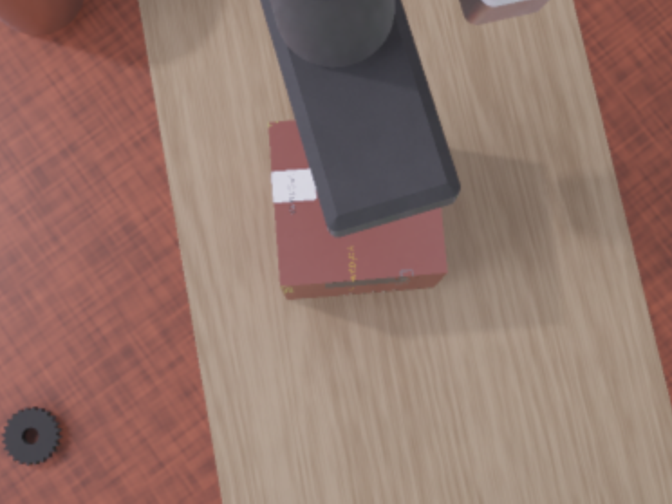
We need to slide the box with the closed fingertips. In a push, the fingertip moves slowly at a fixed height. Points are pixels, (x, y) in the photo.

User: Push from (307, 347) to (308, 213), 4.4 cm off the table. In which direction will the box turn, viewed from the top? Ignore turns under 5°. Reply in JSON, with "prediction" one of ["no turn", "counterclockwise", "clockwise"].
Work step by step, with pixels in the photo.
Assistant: In the photo, it goes mostly up.
The center of mass is at (355, 209).
The push's line passes left of the center of mass.
Pushing up, left of the center of mass, turns it clockwise.
Answer: {"prediction": "clockwise"}
